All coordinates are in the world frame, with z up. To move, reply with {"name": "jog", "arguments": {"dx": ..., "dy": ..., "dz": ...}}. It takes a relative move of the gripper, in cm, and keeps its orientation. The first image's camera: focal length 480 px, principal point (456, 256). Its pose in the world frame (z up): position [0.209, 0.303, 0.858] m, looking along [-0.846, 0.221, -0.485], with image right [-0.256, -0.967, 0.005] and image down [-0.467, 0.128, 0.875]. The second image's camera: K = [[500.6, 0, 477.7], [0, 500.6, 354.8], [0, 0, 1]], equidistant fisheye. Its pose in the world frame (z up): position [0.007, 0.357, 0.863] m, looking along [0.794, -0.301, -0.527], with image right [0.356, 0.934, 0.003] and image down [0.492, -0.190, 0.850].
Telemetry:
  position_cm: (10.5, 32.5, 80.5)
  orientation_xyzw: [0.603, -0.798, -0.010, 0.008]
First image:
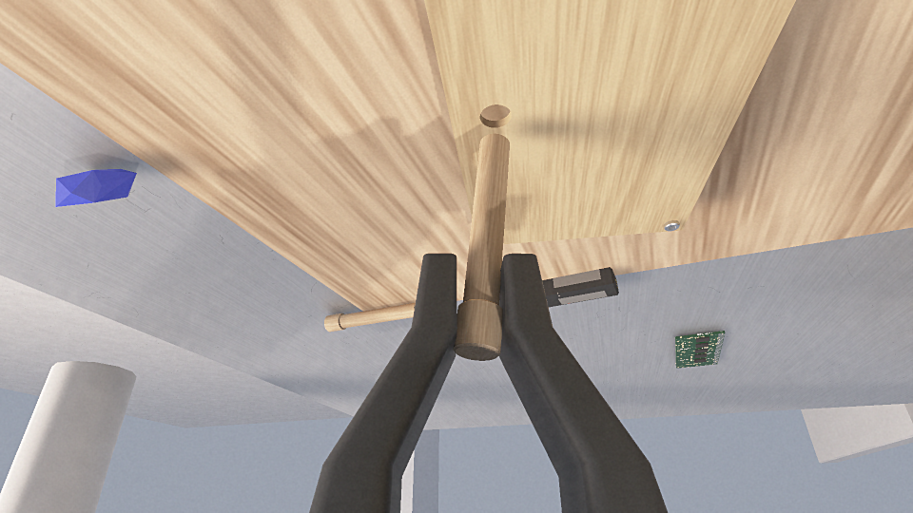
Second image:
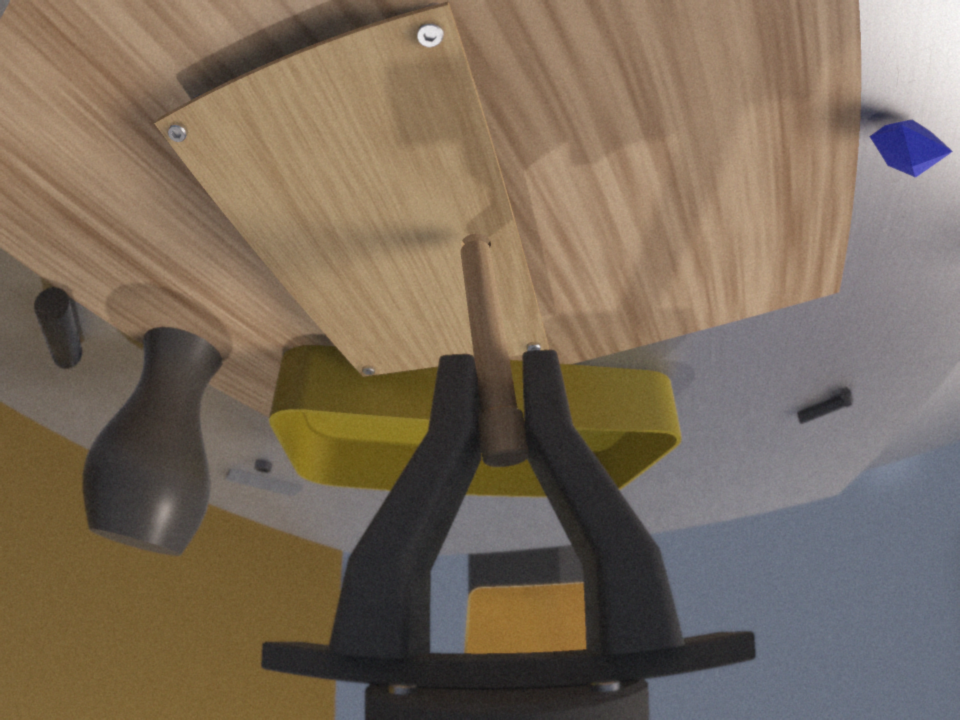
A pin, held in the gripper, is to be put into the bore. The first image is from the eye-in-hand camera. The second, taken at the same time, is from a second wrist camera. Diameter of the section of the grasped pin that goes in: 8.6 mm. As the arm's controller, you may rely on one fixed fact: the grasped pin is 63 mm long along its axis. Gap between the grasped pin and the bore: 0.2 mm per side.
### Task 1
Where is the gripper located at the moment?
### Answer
(10.5, 32.5, 80.5)
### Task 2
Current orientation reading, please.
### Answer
[0.603, -0.798, -0.010, 0.008]
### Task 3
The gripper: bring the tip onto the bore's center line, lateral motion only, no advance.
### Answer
{"name": "jog", "arguments": {"dx": 0.4, "dy": -0.1, "dz": 0.0}}
